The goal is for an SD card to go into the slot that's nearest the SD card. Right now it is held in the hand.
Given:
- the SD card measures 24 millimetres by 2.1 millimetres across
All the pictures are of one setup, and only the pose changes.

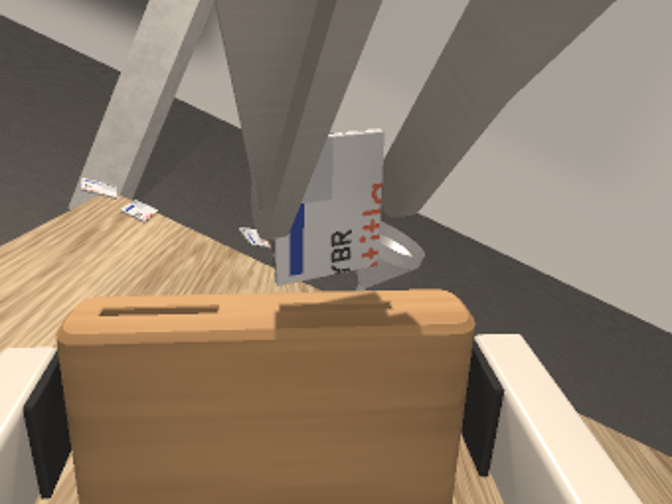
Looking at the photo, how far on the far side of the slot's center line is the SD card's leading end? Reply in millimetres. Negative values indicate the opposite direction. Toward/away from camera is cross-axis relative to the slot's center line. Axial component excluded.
3.6
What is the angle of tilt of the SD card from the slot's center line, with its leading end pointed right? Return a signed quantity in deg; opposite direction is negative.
1
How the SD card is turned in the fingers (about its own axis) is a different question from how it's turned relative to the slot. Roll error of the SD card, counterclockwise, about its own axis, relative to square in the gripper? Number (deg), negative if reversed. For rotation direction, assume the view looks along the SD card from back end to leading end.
0
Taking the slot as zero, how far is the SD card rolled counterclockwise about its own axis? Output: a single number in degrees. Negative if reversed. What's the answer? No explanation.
17
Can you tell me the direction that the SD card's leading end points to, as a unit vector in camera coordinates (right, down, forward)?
[0.00, 0.96, 0.29]

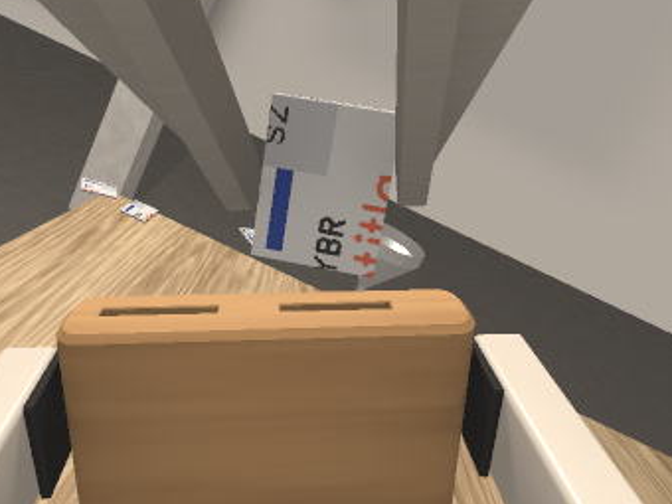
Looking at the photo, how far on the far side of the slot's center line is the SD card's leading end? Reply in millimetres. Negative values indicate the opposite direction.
-7.5
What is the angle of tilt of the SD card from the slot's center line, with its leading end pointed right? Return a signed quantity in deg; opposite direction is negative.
-7
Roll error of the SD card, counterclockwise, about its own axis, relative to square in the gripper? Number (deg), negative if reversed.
1
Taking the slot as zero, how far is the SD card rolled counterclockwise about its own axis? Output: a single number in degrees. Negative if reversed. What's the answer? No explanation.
-11
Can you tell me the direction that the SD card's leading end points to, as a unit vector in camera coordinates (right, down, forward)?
[-0.15, 0.97, 0.19]

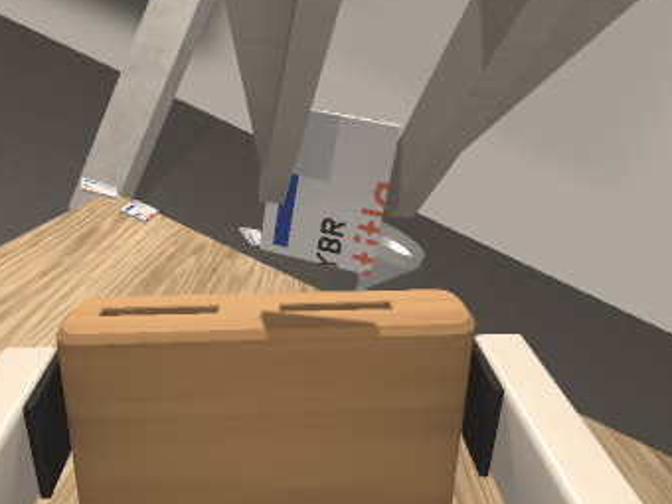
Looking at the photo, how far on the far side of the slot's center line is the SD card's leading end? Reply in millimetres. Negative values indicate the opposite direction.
0.3
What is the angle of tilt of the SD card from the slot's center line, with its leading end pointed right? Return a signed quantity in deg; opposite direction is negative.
-8
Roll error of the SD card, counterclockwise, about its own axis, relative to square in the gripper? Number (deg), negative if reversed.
-18
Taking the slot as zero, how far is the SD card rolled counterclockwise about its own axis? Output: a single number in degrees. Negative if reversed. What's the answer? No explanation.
-16
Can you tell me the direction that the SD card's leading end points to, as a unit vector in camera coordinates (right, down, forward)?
[-0.15, 0.96, 0.24]

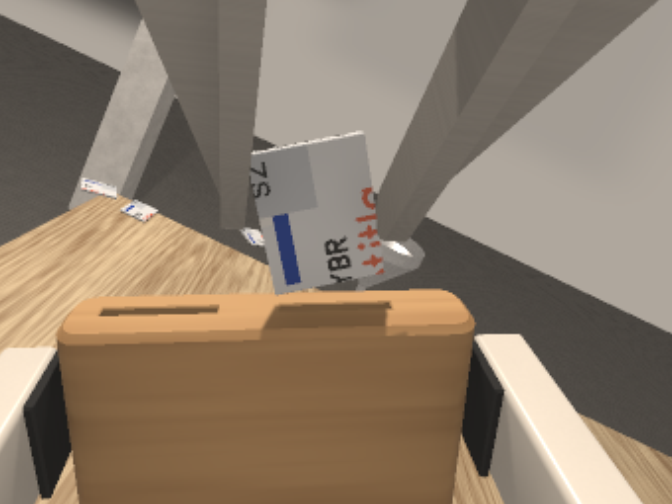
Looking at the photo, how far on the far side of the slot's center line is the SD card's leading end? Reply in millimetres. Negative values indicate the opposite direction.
1.3
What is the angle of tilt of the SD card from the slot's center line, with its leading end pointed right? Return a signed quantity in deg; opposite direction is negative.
11
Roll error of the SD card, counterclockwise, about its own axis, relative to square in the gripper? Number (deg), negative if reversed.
1
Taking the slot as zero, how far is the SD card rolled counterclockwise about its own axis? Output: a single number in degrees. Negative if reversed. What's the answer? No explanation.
2
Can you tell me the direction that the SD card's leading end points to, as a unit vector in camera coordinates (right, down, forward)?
[0.17, 0.95, 0.27]

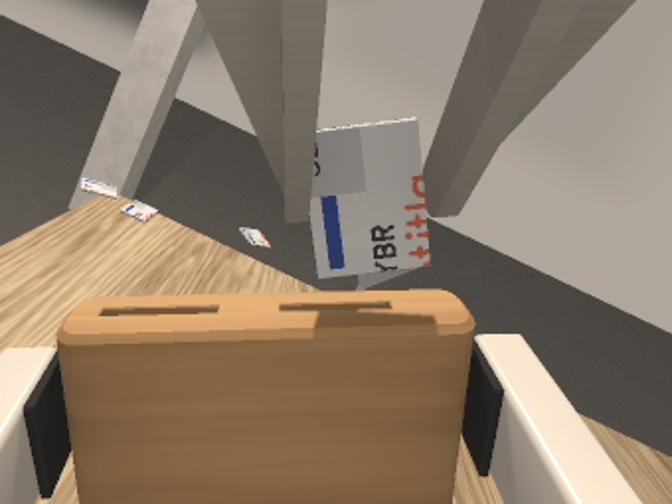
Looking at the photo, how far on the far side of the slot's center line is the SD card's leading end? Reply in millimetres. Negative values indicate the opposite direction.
2.1
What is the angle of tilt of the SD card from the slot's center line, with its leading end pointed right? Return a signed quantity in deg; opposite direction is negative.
9
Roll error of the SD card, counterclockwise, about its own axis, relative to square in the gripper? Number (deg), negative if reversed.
-5
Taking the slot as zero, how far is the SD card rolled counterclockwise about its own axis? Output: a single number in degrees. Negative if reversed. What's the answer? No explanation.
-4
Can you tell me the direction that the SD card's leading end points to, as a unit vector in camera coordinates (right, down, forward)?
[0.13, 0.97, 0.20]

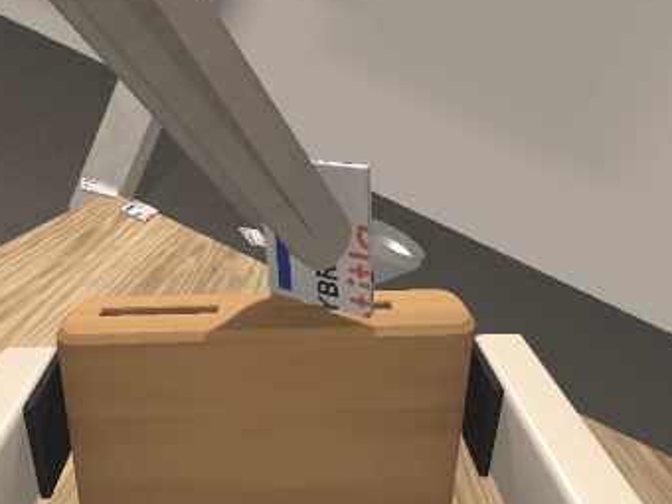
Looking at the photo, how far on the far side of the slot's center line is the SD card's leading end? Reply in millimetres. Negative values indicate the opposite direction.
-1.2
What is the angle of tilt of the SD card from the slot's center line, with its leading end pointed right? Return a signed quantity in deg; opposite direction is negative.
4
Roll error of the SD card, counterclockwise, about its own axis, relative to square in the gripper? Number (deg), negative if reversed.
28
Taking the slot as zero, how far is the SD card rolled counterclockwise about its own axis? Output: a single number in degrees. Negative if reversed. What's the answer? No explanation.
-32
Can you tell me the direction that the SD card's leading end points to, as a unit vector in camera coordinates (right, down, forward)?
[0.06, 0.96, 0.26]

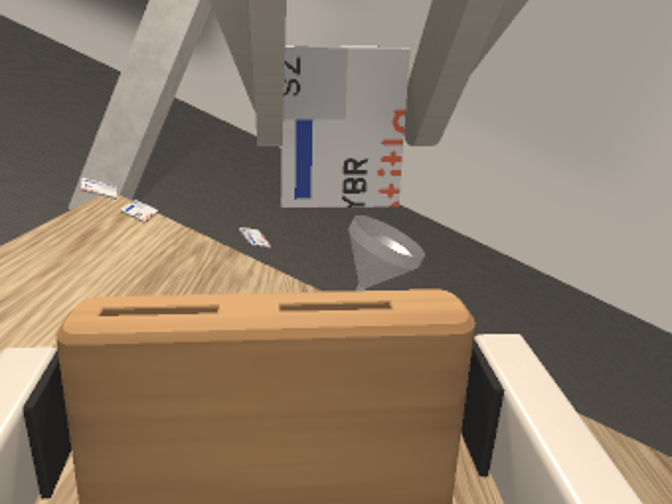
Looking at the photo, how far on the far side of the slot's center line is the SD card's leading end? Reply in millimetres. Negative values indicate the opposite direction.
0.0
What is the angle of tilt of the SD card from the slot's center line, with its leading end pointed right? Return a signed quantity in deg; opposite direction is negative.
0
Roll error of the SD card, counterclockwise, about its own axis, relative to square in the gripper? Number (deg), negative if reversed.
0
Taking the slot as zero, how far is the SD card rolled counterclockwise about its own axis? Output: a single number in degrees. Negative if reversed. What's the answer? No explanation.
0
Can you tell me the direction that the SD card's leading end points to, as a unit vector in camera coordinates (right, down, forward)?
[-0.02, 0.97, 0.26]

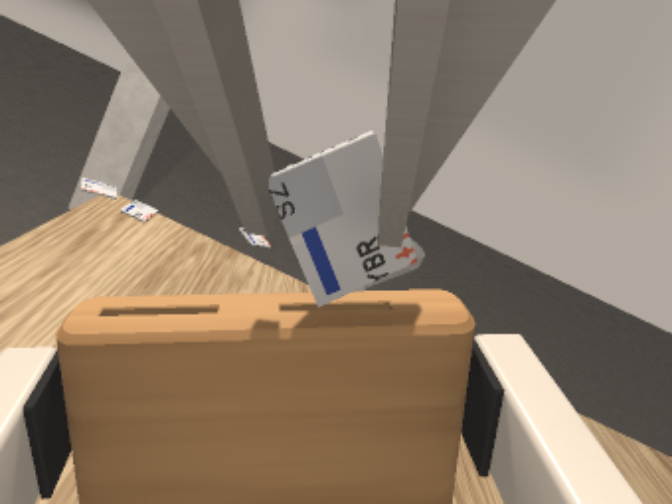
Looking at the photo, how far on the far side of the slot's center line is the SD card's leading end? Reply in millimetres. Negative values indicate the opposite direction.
3.2
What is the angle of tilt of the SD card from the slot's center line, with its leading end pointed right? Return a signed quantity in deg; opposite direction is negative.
20
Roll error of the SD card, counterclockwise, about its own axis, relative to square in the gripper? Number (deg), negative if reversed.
23
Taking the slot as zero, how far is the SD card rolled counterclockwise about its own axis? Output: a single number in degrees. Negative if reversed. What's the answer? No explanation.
9
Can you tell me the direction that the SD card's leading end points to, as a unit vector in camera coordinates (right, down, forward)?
[0.34, 0.89, 0.31]
